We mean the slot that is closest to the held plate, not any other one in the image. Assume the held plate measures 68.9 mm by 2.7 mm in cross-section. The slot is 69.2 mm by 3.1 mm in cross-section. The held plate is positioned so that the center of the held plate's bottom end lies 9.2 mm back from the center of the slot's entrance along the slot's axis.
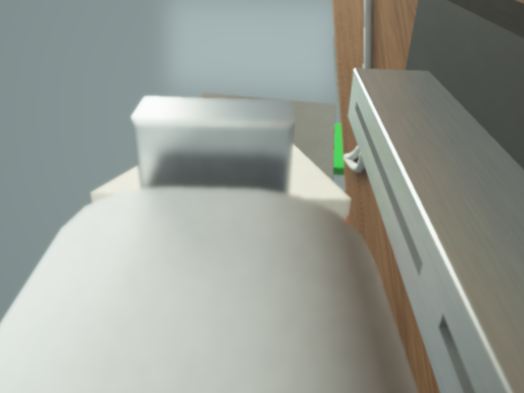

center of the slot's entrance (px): (378, 162)
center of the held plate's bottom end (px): (333, 158)
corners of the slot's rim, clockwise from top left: (356, 100), (422, 263), (419, 276), (355, 109)
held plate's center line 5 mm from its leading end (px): (315, 156)
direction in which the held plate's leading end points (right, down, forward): [0.98, 0.09, -0.16]
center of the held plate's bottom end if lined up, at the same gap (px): (340, 160)
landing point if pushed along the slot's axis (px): (367, 159)
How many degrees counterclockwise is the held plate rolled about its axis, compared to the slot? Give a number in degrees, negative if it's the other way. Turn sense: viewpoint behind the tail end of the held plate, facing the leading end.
0
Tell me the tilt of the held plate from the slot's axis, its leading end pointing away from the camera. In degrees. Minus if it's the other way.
-6
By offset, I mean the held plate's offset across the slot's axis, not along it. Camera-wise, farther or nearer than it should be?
Farther
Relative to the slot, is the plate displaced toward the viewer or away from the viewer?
Away from the viewer
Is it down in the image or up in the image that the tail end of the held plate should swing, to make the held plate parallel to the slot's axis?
down
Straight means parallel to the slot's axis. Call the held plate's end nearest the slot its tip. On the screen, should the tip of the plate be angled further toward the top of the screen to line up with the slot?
Yes
